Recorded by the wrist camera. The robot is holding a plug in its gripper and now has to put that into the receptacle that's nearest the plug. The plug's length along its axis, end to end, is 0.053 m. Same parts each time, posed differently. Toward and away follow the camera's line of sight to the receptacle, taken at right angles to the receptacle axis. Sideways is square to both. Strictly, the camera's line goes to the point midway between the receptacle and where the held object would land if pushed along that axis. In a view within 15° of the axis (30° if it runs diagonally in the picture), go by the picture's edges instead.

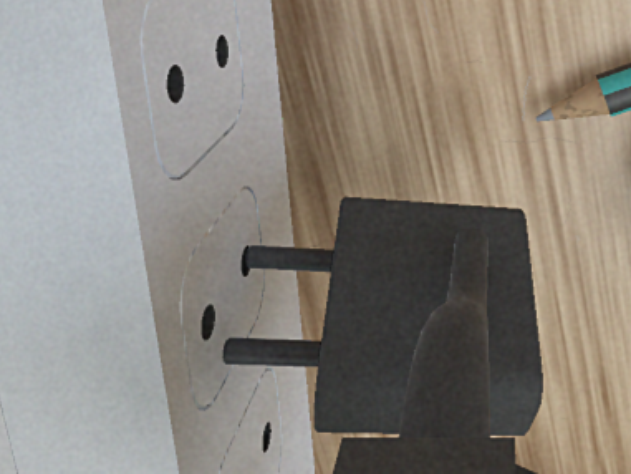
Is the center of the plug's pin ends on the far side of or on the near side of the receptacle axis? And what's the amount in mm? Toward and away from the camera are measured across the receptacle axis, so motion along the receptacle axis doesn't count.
far side, 1.4 mm
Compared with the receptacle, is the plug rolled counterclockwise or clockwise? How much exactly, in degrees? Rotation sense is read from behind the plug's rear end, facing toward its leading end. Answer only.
counterclockwise, 24 degrees
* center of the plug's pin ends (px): [236, 300]
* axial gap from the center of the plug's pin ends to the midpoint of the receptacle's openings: 1.2 mm

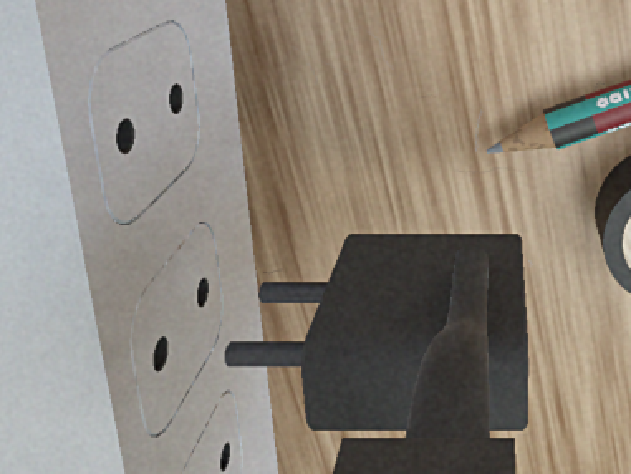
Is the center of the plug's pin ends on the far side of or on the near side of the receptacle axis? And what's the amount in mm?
0.0 mm
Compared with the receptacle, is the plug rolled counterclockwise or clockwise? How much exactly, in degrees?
0 degrees
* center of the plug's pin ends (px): [245, 321]
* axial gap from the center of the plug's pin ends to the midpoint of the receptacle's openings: 12.0 mm

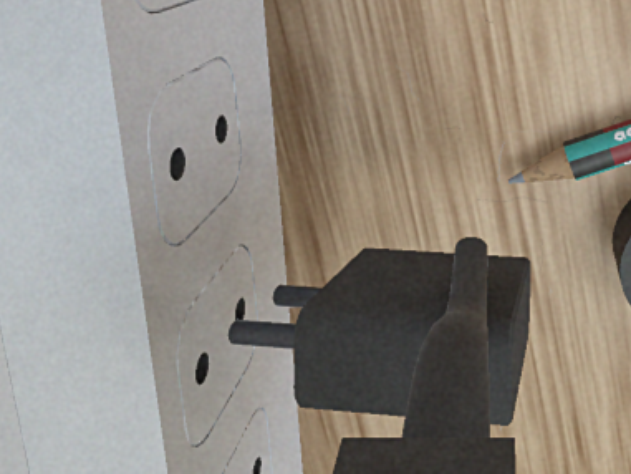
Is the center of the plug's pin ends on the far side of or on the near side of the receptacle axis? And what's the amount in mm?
near side, 5.3 mm
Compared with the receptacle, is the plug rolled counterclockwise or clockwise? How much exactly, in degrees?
clockwise, 11 degrees
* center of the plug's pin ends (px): [255, 312]
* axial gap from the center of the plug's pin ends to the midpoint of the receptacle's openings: 8.0 mm

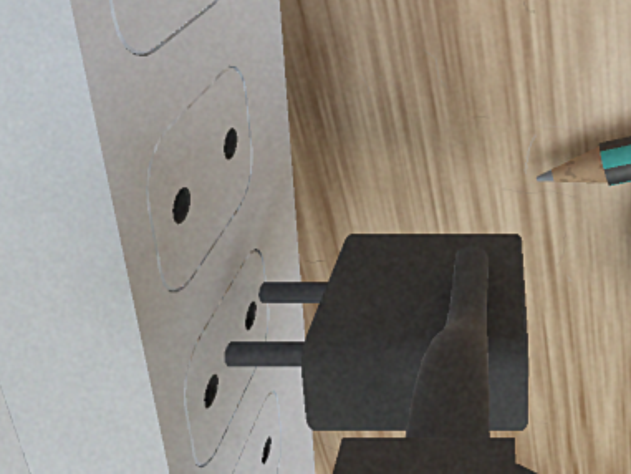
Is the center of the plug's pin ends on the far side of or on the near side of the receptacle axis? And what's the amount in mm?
near side, 5.8 mm
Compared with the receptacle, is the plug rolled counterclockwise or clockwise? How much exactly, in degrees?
clockwise, 9 degrees
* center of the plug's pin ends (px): [245, 321]
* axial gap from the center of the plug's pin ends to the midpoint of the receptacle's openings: 3.3 mm

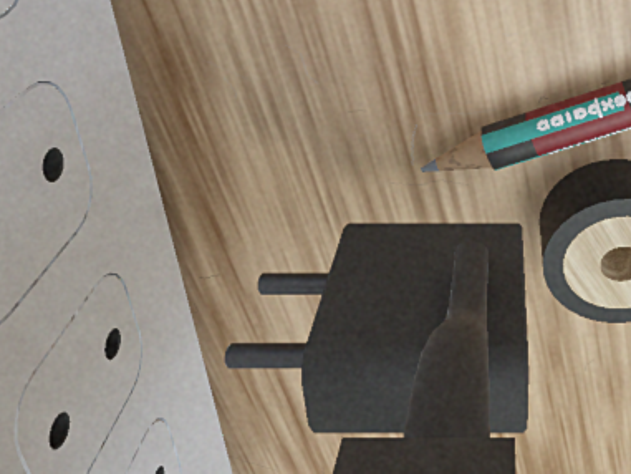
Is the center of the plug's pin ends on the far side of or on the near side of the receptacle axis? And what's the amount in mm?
far side, 1.3 mm
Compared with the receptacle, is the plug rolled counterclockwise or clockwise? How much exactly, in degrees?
clockwise, 2 degrees
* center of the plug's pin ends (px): [245, 317]
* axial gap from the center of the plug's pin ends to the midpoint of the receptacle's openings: 26.9 mm

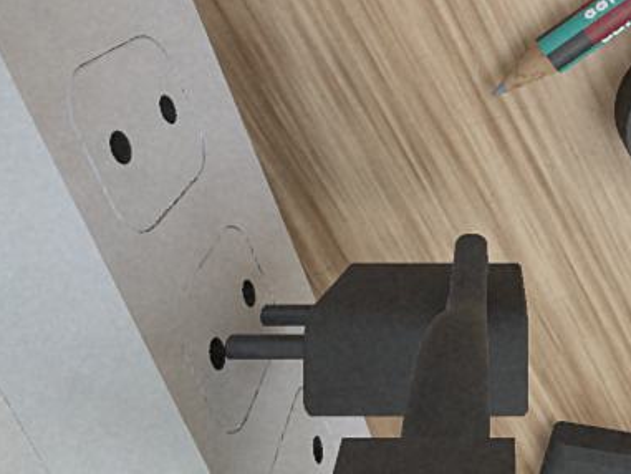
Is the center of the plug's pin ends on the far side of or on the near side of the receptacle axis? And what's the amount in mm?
near side, 0.3 mm
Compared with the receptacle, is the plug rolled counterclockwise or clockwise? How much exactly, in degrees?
clockwise, 19 degrees
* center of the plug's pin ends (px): [246, 329]
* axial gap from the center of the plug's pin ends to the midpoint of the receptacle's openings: 2.3 mm

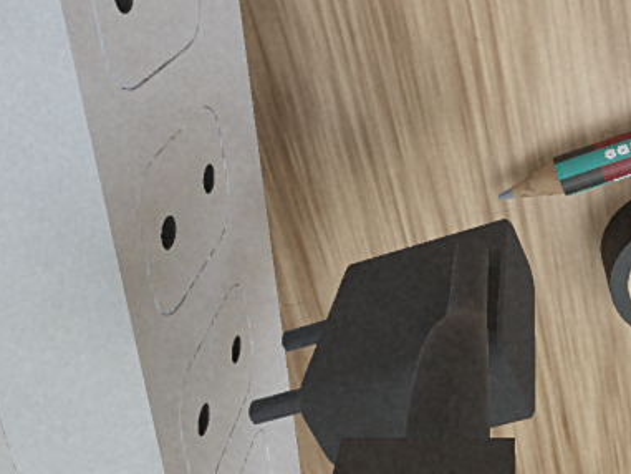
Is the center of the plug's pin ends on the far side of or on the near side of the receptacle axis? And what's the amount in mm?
near side, 3.3 mm
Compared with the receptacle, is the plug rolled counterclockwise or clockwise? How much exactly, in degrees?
0 degrees
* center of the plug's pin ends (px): [270, 375]
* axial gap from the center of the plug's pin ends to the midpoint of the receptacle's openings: 10.8 mm
